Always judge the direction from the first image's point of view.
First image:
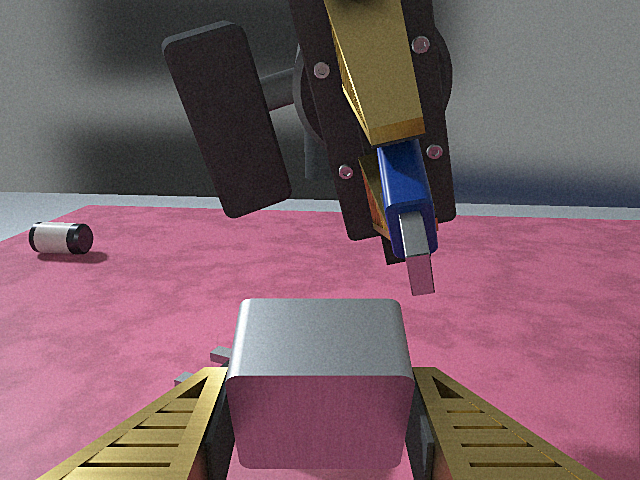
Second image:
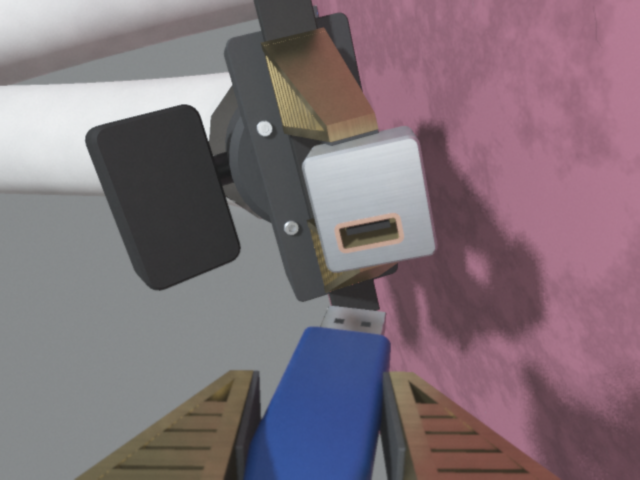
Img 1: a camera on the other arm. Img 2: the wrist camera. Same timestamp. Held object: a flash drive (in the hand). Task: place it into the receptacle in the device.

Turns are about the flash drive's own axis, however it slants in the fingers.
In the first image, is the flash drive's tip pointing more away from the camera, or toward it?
toward

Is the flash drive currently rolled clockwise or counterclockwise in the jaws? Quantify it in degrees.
0.4 degrees clockwise

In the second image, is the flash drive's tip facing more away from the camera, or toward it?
away

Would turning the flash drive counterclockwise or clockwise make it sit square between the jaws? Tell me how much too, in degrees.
0.4 degrees counterclockwise
